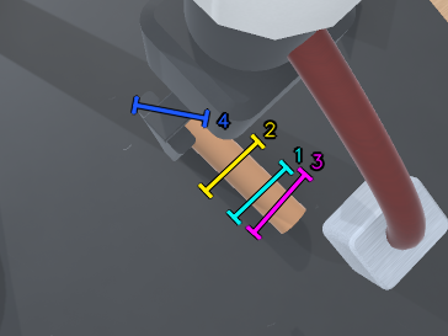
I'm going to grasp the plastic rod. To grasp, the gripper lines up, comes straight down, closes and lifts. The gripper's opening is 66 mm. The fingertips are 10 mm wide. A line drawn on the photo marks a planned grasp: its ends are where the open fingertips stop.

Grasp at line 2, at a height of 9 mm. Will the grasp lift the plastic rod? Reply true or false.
true
